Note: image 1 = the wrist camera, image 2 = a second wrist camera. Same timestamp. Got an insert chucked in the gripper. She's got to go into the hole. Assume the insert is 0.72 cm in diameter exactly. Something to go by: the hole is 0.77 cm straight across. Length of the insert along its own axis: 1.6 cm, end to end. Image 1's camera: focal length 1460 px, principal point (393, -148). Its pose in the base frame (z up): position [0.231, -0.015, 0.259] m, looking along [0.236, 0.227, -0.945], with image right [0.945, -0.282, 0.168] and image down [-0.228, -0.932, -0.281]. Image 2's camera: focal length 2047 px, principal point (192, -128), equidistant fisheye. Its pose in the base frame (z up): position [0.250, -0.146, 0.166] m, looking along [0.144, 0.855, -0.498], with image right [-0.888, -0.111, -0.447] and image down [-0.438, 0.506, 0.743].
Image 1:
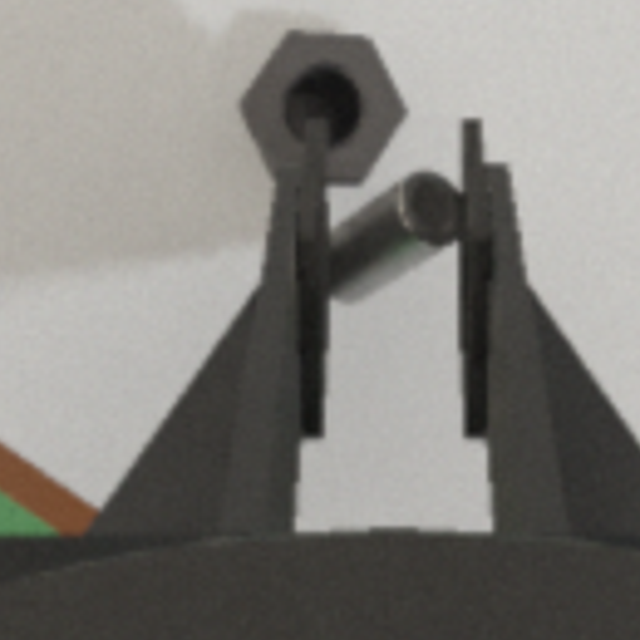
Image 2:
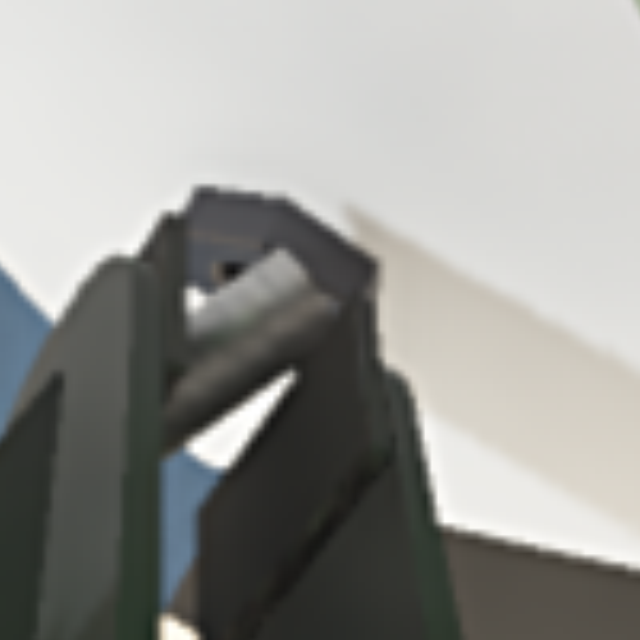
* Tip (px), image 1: (343, 266)
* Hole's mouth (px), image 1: (325, 105)
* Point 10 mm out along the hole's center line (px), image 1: (338, 93)
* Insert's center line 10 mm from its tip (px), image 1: (399, 229)
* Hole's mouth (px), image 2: (263, 295)
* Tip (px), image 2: (310, 293)
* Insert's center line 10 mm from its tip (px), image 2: (187, 379)
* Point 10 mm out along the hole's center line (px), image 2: (202, 409)
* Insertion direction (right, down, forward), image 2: [0.45, -0.74, 0.50]
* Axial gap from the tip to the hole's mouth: 4 mm
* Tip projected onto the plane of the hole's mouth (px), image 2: (336, 242)
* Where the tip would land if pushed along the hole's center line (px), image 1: (338, 267)

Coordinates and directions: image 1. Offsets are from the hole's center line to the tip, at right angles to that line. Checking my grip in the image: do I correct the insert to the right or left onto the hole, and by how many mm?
Left, 1 mm

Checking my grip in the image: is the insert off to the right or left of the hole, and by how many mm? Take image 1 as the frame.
Right, 1 mm

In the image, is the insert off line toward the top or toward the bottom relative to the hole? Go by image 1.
Toward the bottom

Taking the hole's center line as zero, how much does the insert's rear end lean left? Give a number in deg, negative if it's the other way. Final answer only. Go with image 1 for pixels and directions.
-23

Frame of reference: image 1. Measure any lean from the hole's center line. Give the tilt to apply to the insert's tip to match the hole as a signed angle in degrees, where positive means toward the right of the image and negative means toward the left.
+23°

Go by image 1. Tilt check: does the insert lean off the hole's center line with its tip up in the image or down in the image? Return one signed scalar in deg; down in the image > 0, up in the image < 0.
18

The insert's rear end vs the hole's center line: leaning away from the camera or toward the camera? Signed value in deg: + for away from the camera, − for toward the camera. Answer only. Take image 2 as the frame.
13

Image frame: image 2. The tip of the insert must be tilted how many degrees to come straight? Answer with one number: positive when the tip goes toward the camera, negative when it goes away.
-13°
